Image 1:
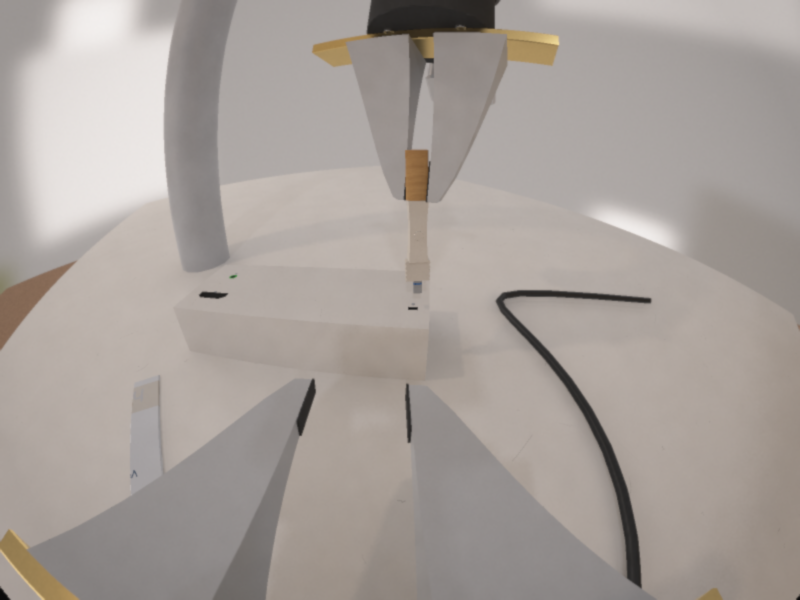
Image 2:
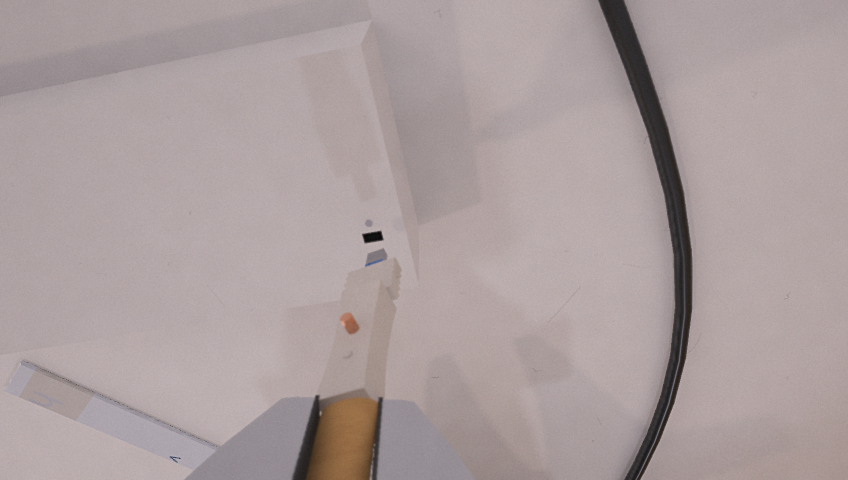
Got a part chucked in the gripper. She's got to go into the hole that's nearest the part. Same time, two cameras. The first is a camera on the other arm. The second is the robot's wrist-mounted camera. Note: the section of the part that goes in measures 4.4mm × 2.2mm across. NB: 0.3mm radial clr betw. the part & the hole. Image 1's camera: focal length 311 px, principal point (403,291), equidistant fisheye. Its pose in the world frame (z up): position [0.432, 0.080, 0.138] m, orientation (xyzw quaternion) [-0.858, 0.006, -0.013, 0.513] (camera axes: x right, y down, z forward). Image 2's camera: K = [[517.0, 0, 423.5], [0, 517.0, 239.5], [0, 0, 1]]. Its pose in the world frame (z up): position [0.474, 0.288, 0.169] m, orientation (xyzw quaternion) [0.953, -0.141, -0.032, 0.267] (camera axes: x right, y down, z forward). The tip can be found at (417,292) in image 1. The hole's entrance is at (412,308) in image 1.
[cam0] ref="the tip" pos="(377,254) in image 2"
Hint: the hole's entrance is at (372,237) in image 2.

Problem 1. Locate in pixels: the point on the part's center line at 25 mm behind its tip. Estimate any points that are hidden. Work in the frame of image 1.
(417,247)
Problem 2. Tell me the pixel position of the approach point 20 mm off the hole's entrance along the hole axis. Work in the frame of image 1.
(414,275)
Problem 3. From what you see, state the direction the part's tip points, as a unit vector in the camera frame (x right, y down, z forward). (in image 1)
[0.02, 0.89, 0.46]
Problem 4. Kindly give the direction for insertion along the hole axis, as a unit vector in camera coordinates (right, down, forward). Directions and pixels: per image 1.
[-0.02, 0.88, 0.47]
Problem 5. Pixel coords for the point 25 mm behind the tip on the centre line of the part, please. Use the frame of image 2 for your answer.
(366,318)
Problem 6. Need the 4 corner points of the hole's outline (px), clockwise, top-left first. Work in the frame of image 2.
(362,234), (380,231), (383,240), (365,243)
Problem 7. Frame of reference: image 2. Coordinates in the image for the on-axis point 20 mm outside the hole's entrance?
(366,281)
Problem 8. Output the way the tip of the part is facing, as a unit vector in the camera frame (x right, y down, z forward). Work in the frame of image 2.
[0.02, -0.52, 0.85]
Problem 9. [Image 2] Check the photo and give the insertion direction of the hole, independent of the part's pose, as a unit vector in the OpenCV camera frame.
[-0.01, -0.52, 0.86]
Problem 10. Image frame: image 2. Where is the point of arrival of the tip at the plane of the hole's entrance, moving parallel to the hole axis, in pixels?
(379,234)
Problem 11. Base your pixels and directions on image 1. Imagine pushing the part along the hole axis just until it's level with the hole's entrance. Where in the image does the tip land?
(416,308)
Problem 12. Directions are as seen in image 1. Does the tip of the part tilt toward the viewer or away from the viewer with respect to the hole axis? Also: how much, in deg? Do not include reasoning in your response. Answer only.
0°
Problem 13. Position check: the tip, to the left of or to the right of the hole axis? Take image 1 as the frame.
Right
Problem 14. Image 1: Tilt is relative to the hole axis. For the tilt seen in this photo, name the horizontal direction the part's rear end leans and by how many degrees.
Left, 2°
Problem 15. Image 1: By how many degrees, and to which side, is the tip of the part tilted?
2° to the right
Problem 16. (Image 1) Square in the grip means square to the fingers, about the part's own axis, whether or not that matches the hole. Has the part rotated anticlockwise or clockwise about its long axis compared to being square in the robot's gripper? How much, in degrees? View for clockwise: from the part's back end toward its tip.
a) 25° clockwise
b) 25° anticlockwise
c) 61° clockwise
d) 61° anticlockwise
b
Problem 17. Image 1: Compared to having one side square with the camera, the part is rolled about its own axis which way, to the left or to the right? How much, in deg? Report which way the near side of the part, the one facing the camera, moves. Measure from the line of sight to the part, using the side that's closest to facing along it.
Can't tell exactly from this view: somewhere between 13° left and 42° right. A closer look or another angle would help.
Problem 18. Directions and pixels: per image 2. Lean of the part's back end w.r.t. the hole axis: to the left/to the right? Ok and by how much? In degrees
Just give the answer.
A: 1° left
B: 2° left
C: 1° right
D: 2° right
B
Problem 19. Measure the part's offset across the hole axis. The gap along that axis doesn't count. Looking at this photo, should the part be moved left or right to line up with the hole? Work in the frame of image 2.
It should be moved left.
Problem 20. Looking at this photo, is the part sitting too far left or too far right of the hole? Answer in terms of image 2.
It's sitting too far right.
